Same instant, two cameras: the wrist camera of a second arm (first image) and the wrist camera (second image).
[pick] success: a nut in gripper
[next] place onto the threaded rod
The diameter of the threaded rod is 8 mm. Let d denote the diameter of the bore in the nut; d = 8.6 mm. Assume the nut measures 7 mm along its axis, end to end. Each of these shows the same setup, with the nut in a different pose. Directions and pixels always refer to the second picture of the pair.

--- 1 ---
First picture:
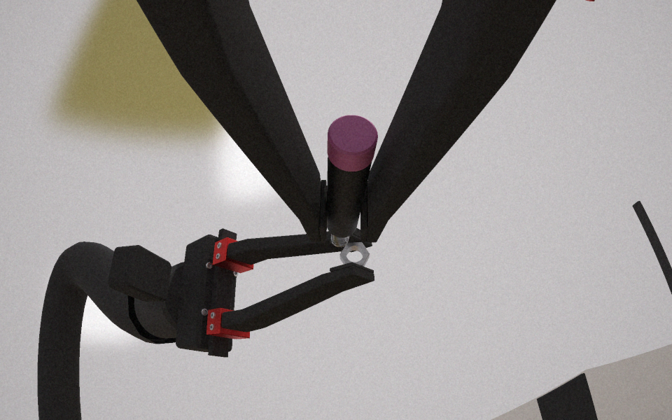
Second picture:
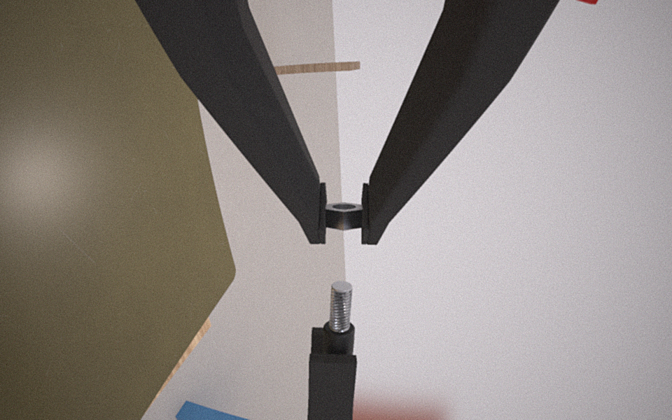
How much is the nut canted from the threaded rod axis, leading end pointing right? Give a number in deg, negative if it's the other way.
3
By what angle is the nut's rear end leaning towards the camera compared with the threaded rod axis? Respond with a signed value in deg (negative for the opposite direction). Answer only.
-4
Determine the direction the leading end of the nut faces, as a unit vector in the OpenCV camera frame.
[-0.01, 0.97, 0.24]

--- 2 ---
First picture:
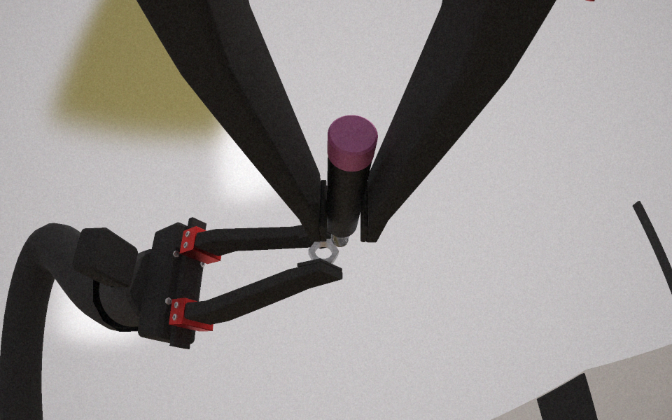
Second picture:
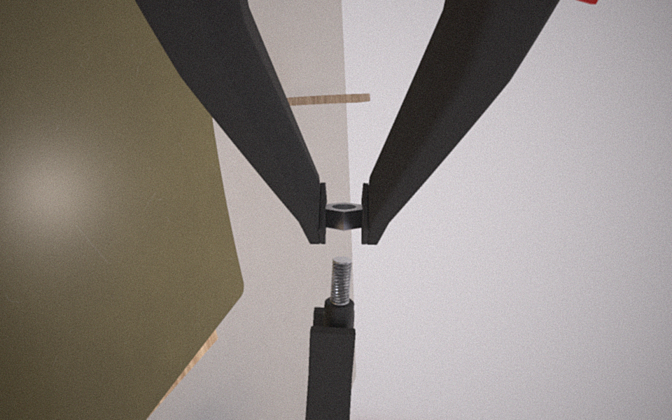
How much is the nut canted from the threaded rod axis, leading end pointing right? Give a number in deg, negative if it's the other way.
3
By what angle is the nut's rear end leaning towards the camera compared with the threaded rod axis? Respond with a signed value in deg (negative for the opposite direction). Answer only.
2
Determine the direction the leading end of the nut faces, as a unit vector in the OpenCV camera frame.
[-0.01, 0.97, 0.24]

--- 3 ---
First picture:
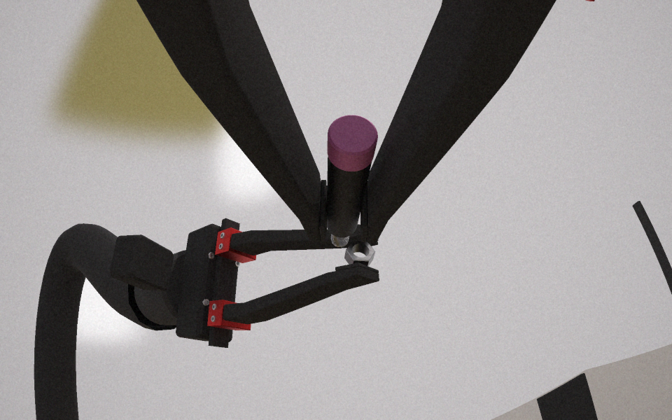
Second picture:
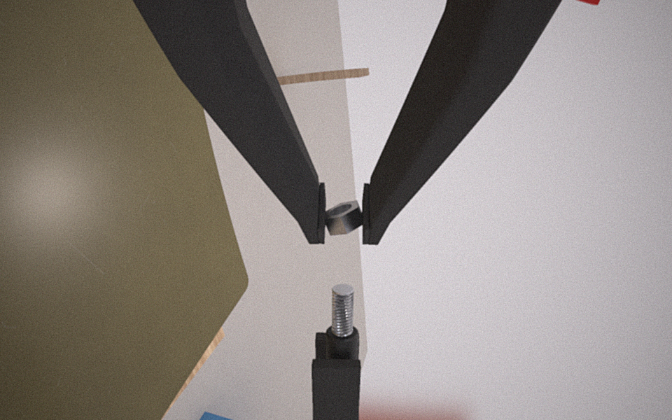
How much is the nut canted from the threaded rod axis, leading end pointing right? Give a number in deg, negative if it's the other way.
21
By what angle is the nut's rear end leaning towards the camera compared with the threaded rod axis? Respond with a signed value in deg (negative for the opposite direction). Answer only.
4
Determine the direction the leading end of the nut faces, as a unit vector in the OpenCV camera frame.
[0.36, 0.88, 0.31]
